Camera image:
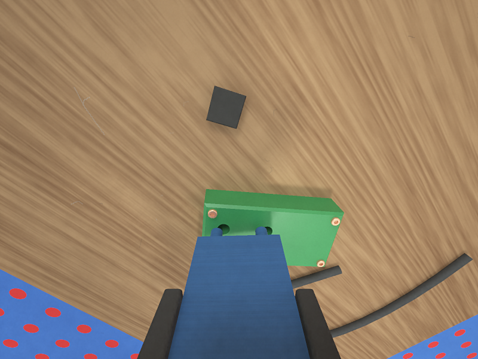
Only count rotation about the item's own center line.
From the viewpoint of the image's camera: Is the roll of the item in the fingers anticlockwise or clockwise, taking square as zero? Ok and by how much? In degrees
2° anticlockwise
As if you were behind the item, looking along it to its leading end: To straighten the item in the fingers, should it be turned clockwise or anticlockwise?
Clockwise
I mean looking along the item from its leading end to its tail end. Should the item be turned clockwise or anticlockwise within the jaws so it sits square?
Anticlockwise
